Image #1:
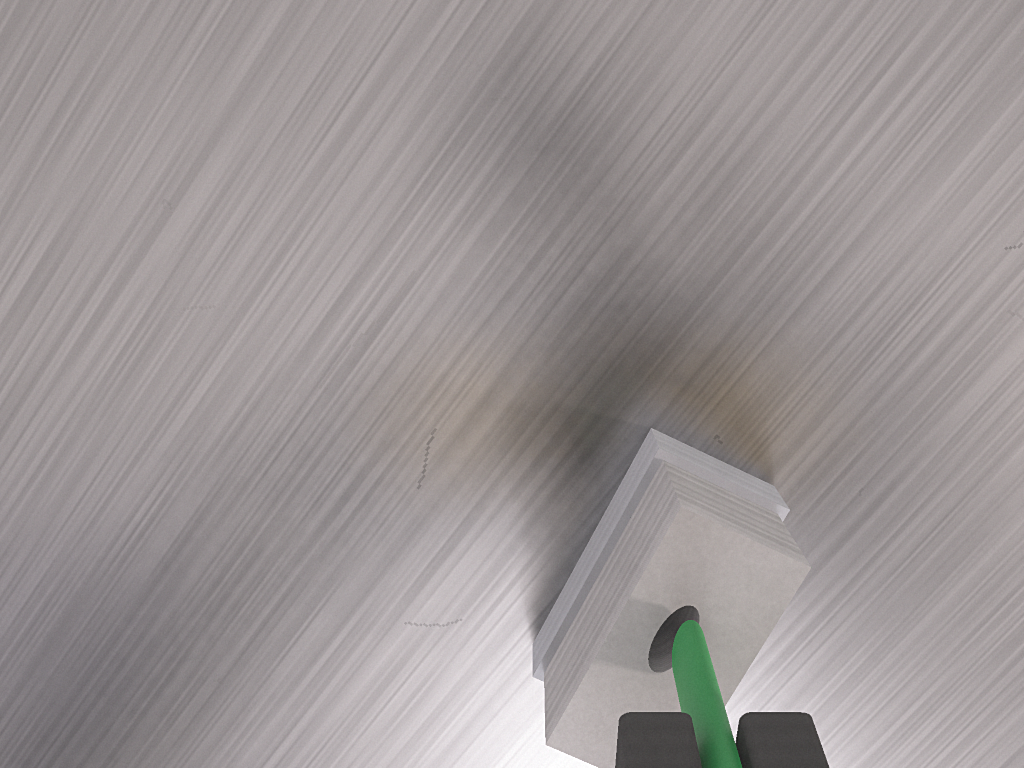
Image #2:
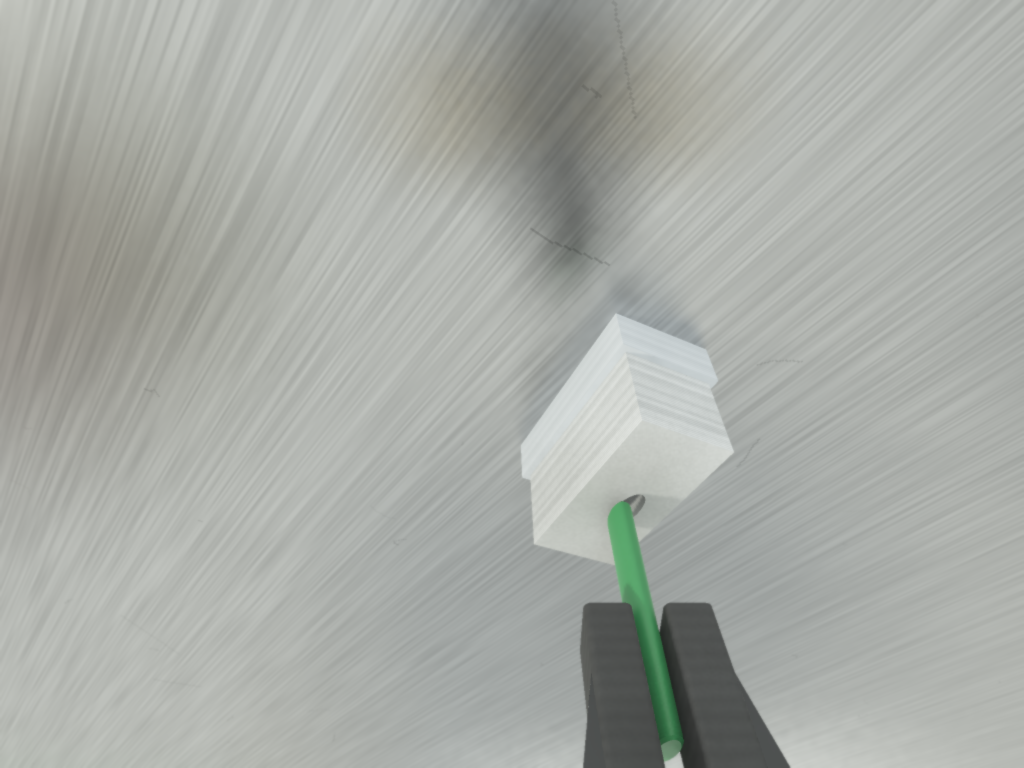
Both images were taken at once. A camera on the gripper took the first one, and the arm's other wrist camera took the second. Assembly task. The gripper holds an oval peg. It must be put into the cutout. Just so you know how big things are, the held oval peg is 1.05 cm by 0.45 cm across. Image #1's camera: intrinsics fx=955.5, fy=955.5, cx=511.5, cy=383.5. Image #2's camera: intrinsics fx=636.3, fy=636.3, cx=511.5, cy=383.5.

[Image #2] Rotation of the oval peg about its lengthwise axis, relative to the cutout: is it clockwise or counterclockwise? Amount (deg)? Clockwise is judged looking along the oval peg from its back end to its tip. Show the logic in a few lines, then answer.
Across its tip, its midline runs from [609, 516] to [628, 515]
Matched to the cutout, that would run from [611, 514] to [626, 518]
So it's rolled about 26° counterclockwise
Answer: 26° counterclockwise
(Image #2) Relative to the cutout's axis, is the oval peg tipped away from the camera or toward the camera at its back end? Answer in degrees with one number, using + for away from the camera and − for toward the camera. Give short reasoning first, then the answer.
If it were straight, the oval peg would be seen about 55° from end-on
It's seen about 56° from end-on
Its back end leans 56 - 55 = 1° away from the camera, so its tip points toward the camera
Answer: 1
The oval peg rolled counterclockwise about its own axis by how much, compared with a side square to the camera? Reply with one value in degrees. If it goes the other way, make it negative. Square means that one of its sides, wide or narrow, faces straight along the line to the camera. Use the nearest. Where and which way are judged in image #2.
-13
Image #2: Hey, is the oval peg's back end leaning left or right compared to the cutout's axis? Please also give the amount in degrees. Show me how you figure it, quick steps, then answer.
Tip at [619, 516]
30 mm back along its center line: [652, 677]
If it were straight, that would be at [647, 675]
The difference has a component of 5.0 px right
At about 6.5 px/mm, that's 5.0 / 6.5 = 0.8 mm
Its back end leans asin(0.8 / 30) = 2° that way, so its tip points left
Answer: 2° right
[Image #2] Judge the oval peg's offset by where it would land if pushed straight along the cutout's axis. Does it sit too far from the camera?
No.
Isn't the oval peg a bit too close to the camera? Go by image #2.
Yes
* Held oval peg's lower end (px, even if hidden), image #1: [688, 653]
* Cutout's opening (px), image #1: [673, 639]
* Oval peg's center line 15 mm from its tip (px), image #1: [704, 719]
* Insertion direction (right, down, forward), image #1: [0.02, -0.26, 0.97]
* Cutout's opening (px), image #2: [626, 510]
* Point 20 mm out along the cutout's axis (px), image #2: [644, 607]
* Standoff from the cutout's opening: 1.9 mm
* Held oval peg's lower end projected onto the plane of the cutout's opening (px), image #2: [617, 507]
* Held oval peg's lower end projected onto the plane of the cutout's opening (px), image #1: [686, 646]
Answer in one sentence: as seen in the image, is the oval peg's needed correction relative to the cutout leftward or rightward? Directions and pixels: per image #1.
Its needed correction is leftward.
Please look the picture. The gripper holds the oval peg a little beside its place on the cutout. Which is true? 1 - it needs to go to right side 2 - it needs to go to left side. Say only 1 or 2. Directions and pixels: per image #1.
2
